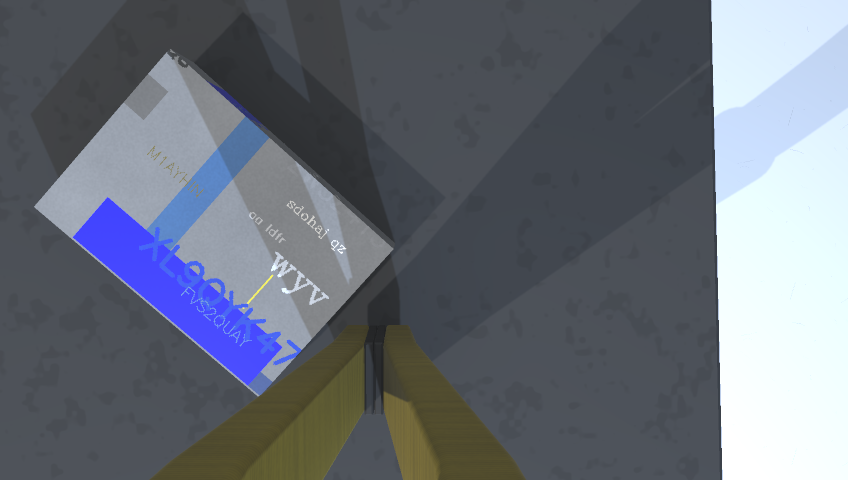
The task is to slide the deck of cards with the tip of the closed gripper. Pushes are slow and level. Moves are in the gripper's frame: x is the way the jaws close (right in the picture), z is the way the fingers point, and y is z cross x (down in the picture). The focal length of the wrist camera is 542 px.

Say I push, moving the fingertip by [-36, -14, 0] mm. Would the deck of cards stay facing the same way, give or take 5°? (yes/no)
no

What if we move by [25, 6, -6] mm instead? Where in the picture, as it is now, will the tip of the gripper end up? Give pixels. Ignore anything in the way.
[462, 383]
